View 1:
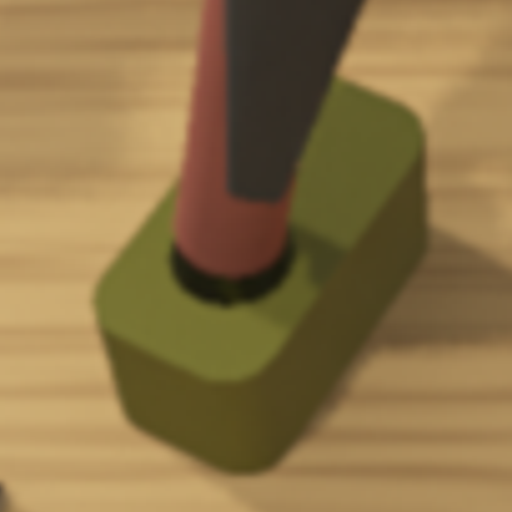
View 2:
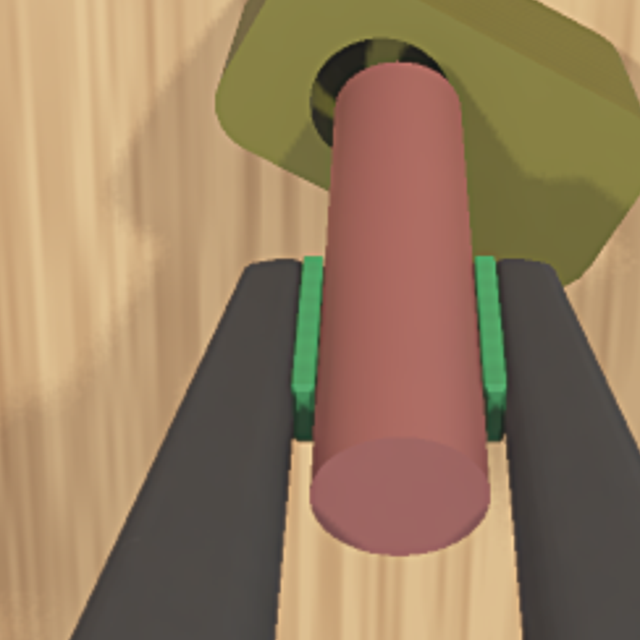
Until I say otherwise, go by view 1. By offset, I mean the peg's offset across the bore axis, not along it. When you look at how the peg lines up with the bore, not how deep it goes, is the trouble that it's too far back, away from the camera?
Yes
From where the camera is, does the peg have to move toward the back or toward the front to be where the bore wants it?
front
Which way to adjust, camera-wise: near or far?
Near.
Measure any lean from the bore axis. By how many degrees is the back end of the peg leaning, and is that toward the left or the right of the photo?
11.8°, toward the right.
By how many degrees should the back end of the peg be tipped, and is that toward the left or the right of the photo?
11.8°, toward the left.
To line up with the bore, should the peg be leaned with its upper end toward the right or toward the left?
Its upper end should be leaned toward the left.
